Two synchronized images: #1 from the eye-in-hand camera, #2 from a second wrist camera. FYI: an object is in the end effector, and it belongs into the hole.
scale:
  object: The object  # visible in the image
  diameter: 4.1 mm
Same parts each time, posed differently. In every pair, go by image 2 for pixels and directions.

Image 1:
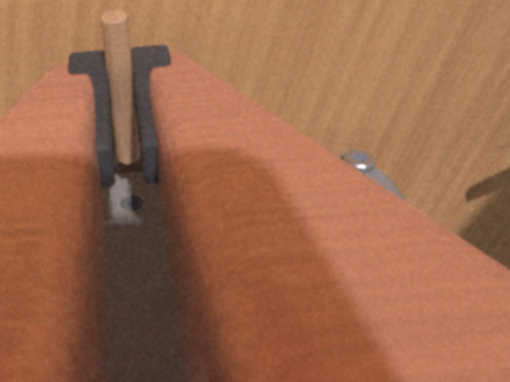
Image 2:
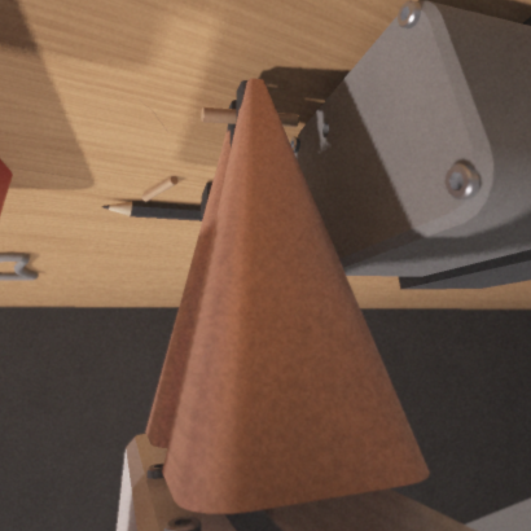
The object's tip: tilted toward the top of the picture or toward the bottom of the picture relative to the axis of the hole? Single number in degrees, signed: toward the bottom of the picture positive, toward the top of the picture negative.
-3
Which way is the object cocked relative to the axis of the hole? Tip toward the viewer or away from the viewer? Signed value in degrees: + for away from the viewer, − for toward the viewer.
1
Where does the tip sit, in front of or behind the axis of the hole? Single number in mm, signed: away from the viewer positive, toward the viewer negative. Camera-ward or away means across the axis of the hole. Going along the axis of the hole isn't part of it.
1

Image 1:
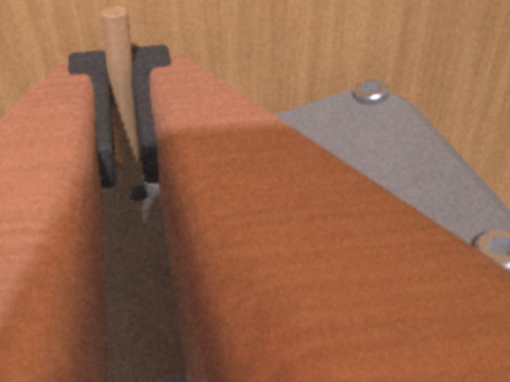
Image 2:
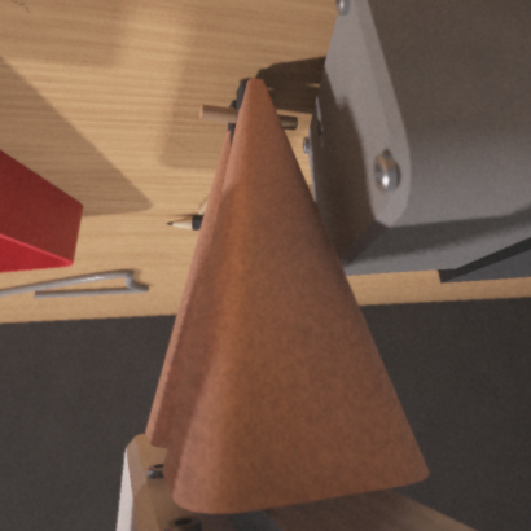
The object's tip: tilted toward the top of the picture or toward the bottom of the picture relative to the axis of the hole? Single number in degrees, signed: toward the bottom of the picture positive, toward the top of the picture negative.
9
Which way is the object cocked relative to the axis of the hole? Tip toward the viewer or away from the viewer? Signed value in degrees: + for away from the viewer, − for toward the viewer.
14
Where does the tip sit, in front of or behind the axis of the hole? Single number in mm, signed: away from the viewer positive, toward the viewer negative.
1

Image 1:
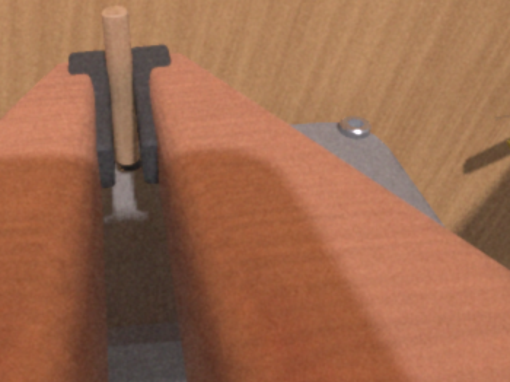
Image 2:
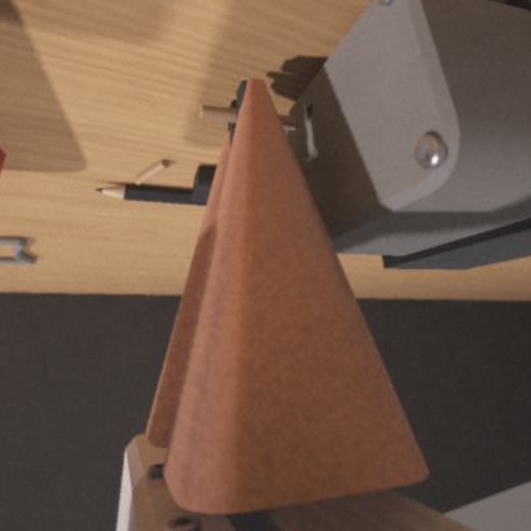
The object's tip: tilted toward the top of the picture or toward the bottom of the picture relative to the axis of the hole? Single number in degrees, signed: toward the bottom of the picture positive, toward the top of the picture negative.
0
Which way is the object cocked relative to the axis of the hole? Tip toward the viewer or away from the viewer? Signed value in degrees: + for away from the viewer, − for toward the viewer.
0
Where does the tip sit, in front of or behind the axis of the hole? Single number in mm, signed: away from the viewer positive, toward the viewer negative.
-2

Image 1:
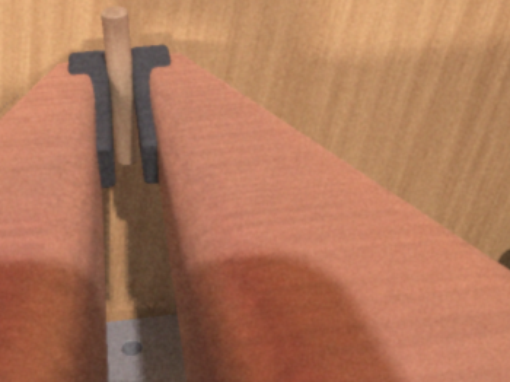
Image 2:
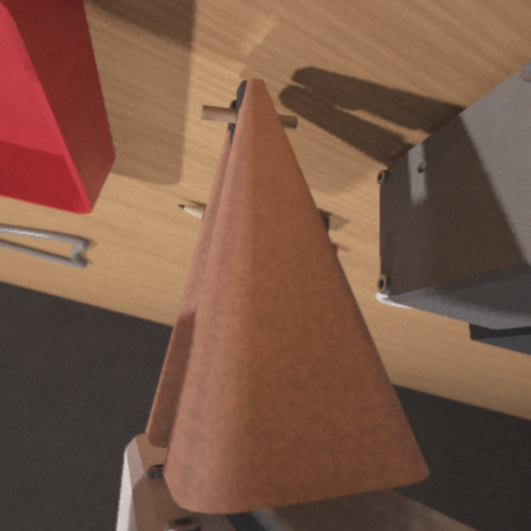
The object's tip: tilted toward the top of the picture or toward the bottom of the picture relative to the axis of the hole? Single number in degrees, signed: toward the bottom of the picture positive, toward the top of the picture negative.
-11
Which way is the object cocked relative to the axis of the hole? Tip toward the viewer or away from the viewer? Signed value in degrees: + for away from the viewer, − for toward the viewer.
8
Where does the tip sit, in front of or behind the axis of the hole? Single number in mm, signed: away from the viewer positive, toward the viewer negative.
-3

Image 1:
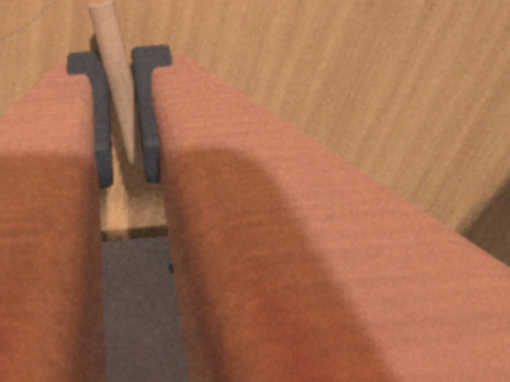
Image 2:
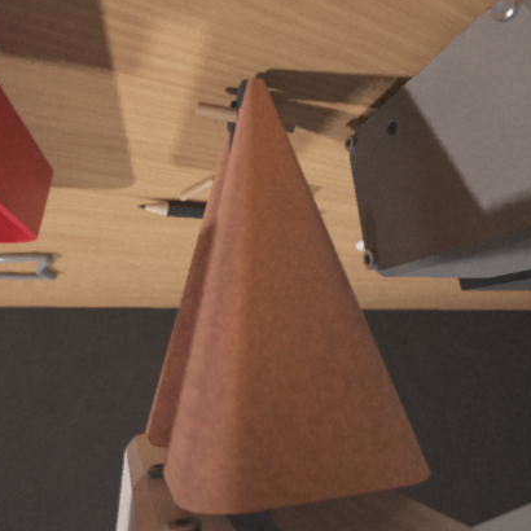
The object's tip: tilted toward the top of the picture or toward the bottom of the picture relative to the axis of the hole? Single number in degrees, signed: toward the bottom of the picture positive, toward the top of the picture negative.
3
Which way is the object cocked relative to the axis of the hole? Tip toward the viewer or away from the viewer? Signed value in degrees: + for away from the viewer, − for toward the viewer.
-12
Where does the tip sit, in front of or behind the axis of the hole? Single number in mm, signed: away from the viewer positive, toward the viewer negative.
6

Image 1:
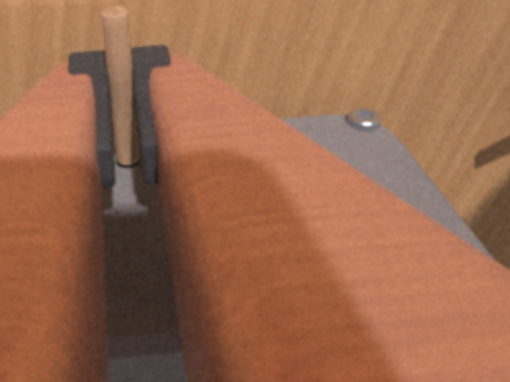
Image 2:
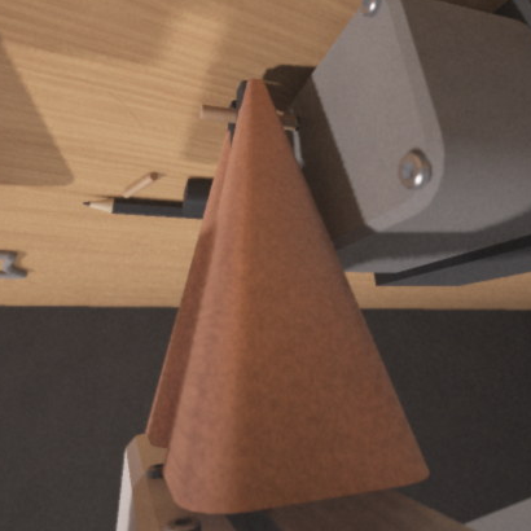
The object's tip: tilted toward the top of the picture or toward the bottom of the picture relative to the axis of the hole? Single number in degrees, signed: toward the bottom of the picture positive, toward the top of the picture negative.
0
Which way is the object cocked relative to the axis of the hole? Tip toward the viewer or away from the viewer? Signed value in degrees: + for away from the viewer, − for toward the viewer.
0
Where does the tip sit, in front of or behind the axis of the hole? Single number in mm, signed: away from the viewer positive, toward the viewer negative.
0
